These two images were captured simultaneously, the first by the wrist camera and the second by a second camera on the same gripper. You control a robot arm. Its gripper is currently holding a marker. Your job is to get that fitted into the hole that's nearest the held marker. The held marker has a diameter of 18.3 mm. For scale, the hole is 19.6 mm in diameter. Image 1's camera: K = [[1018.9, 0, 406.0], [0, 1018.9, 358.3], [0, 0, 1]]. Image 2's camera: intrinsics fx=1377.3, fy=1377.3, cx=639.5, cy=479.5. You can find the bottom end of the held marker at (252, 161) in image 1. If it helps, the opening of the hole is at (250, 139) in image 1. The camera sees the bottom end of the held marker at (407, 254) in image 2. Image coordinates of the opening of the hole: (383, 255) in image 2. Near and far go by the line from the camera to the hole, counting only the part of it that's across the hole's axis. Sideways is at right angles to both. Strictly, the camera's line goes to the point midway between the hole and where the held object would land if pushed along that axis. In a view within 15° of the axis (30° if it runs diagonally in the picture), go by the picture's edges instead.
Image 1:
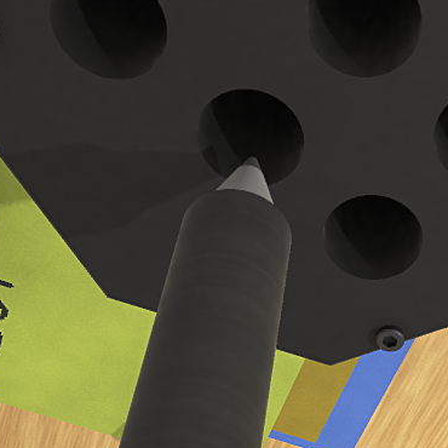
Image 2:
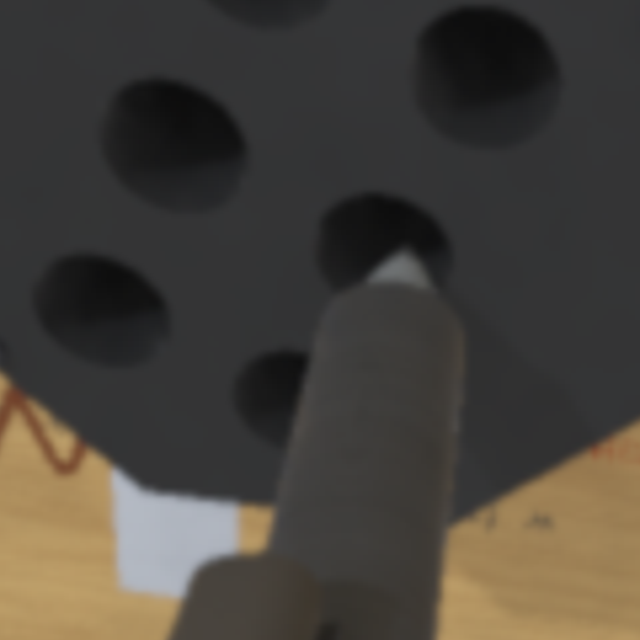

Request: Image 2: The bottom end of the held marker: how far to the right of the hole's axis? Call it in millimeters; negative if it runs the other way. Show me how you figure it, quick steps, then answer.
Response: Leading end at (407, 254), hole at (383, 255)
Gap along the axis ≈ 1.2 mm
Pushed straight in, it lands at (408, 249)
Its miss has a component of 22.8 px to the right
Scale that way ≈ 7.32 px/mm
Offset = 22.8 / 7.32 = 3.1 mm
Answer: 3.1
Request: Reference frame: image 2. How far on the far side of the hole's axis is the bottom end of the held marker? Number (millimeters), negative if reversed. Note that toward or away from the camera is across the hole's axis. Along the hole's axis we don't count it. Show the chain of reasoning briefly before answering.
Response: Image 2: leading end at (407, 254), hole at (383, 255)
Image 1: leading end at (252, 161), hole at (250, 139)
Let g be the gap along the axis, d the offset away from image 2's camera, and s the offset to the right in image 2
s ≈ 3.1 mm
In image 2 it looks -1.2 mm out along the axis: 0.54 g + 0.84 d - 0.01 s = -1.2
In image 1 it looks 1.4 mm across the axis (right is positive): -0.97 d - 0.23 s = 1.4
Solving: g = 1.2 mm, d = -2.2 mm
Answer: -2.2
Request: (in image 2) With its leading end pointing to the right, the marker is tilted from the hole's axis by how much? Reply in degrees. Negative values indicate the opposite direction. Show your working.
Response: Leading end at (407, 254)
50 mm back along its center line: (369, 478)
If it were straight, that would be at (343, 485)
The difference has a component of 22.8 px to the right
At about 9.2 px/mm, that's 22.8 / 9.2 = 2.5 mm
Its rear end leans asin(2.5 / 50) = 3° that way, so its leading end points to the left
Answer: -3
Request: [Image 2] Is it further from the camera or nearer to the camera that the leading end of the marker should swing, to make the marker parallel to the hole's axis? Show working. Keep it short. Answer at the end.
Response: If it were straight, the marker would be seen about 32° from end-on
It's seen about 30° from end-on
Its rear end leans 32 - 30 = 2° nearer to the camera, so its leading end points further from the camera
Answer: nearer
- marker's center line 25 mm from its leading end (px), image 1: (235, 243)
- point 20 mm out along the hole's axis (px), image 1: (234, 196)
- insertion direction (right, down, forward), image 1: [0.01, -0.64, 0.77]
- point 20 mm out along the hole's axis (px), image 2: (359, 335)
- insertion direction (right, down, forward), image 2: [0.01, -0.64, 0.77]
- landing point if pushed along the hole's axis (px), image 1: (253, 157)
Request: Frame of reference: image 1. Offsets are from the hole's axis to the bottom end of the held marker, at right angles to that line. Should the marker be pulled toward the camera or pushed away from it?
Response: pulled
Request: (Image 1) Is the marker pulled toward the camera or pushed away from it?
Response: pushed
